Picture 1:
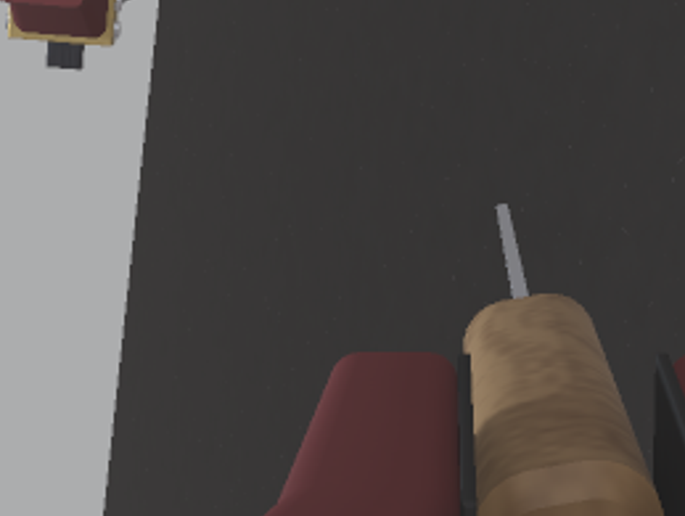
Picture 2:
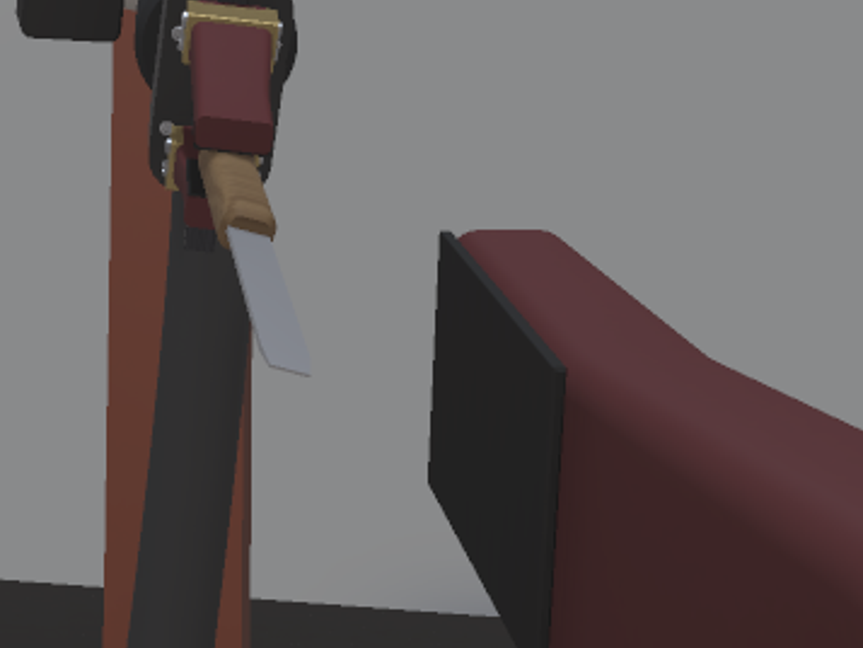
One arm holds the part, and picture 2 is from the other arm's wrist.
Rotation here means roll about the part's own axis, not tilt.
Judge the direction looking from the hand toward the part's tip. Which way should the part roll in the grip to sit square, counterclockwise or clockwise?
Clockwise
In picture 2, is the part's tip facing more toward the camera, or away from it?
Toward
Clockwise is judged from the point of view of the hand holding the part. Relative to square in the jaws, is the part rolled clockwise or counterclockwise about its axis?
Counterclockwise
